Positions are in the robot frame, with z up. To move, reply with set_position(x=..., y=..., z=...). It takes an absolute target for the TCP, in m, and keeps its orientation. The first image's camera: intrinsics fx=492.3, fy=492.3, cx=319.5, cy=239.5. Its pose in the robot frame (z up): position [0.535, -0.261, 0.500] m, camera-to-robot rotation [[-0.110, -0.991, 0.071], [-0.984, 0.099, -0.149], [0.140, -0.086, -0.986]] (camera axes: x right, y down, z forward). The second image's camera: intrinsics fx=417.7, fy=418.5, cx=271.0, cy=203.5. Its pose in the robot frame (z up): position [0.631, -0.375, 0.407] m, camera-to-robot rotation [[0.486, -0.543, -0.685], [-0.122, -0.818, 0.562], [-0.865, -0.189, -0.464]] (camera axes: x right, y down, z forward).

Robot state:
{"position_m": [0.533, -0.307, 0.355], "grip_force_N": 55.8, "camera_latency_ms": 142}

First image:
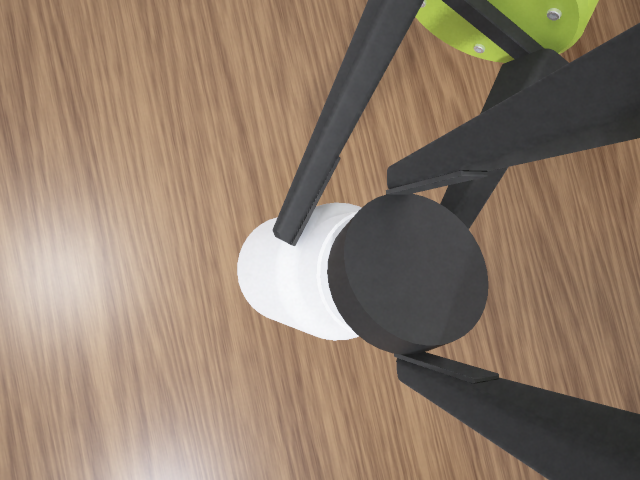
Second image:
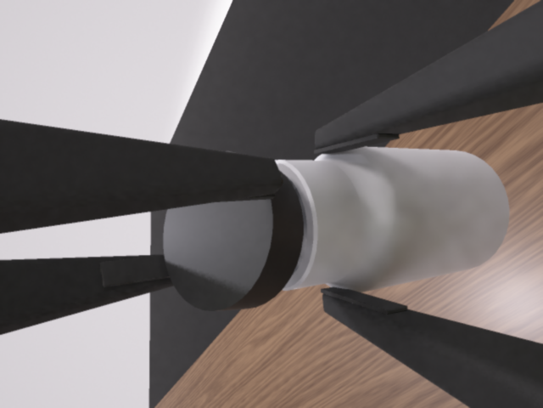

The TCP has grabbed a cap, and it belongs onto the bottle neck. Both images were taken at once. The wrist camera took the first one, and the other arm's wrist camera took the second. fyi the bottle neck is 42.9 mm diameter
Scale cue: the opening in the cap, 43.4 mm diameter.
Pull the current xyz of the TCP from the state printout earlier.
[0.533, -0.307, 0.355]

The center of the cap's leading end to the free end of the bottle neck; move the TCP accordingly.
set_position(x=0.536, y=-0.304, z=0.345)

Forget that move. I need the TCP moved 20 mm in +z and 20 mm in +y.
set_position(x=0.533, y=-0.287, z=0.375)
